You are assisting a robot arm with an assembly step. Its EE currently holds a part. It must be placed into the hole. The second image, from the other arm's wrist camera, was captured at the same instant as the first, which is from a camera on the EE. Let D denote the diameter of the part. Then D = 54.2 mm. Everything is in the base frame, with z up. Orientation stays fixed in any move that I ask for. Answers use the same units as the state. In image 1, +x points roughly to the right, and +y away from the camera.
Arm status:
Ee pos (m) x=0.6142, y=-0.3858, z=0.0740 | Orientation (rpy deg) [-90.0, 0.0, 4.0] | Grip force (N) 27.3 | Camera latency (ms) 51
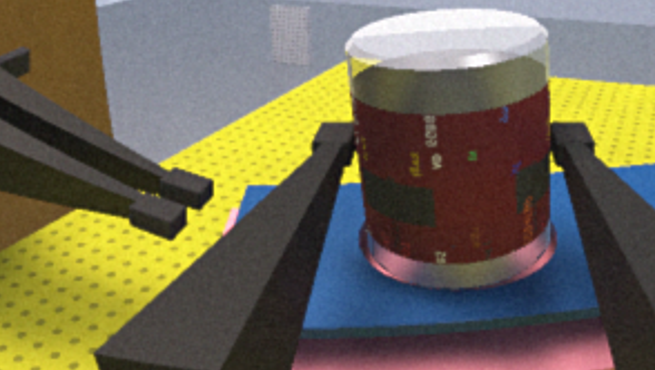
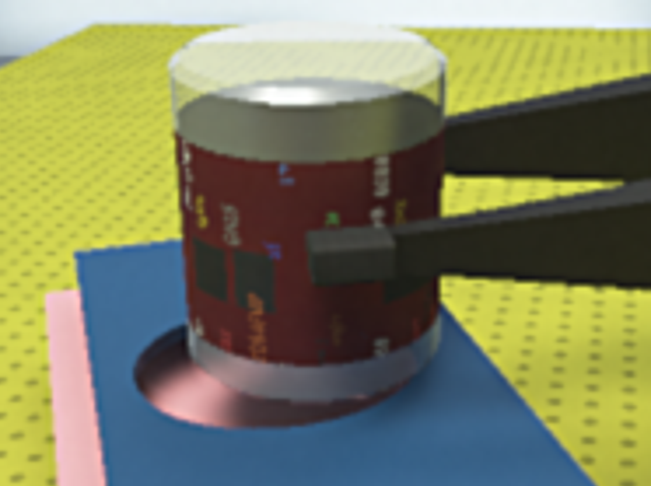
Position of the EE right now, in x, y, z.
x=0.6142, y=-0.3858, z=0.0740
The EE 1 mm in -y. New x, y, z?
x=0.6142, y=-0.3868, z=0.0740
